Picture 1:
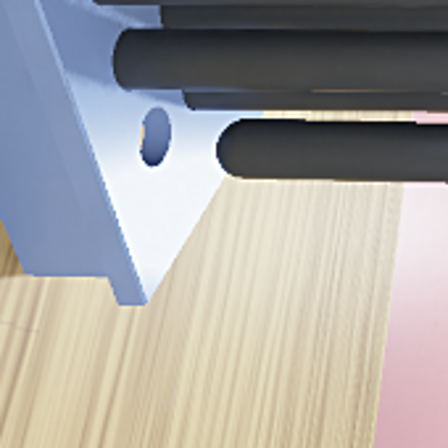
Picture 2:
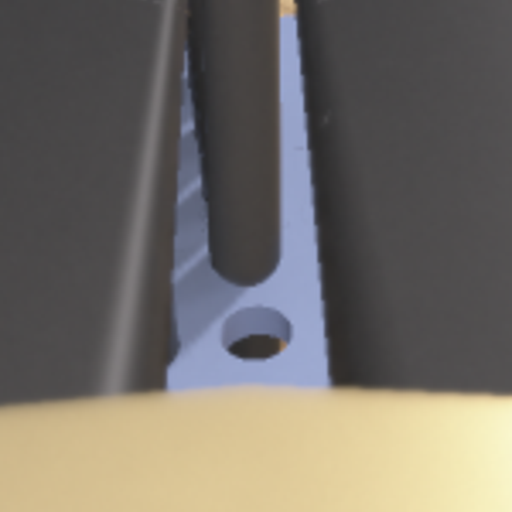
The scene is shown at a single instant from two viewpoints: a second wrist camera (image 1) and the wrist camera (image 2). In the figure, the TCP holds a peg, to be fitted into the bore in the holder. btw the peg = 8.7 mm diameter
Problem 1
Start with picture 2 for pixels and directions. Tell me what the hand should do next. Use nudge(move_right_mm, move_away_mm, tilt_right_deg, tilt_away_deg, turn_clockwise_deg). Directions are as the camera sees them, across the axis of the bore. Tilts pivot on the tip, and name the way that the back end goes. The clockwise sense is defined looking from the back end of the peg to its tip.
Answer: nudge(0.7, 3.4, -3, -3, 0)
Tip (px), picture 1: (218, 147)
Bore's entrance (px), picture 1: (155, 137)
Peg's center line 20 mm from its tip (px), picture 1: (357, 150)
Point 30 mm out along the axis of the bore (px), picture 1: (354, 139)
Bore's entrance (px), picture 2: (255, 332)
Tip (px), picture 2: (246, 278)
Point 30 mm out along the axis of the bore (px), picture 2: (240, 125)
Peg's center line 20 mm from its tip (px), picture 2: (243, 129)
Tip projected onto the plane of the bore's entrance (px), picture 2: (251, 354)
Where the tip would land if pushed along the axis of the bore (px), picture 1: (143, 146)
